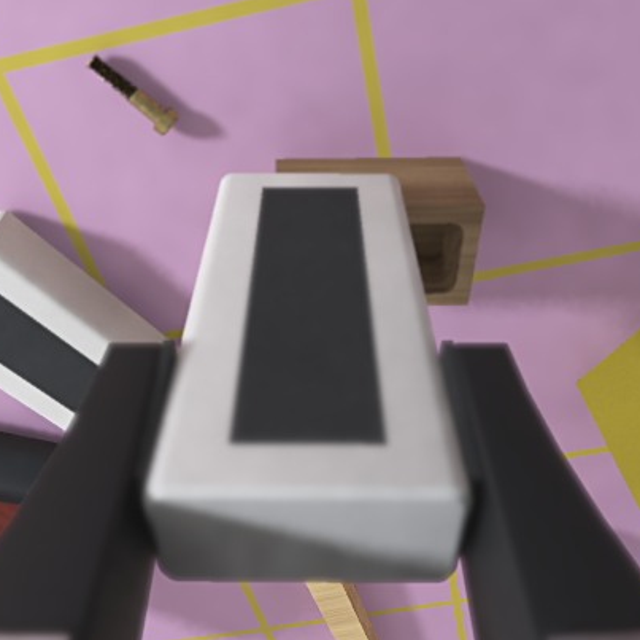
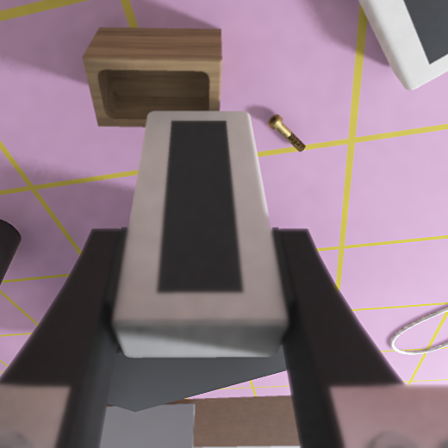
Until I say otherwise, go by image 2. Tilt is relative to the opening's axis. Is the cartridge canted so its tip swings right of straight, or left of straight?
Left

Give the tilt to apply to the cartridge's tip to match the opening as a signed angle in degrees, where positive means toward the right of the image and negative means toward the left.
+2°

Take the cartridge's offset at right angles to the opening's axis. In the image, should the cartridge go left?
Yes

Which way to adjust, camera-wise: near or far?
Near.
